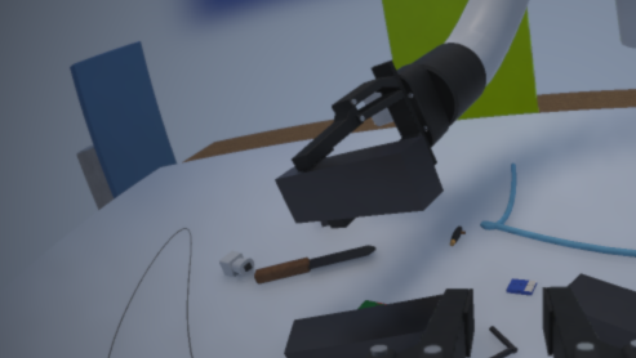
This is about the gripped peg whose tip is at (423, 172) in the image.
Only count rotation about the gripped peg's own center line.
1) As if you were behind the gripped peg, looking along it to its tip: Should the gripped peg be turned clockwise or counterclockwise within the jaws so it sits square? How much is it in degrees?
Clockwise, 6.1°
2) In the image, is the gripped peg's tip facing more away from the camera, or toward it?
Toward
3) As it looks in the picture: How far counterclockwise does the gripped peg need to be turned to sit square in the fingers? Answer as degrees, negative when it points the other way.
6.1
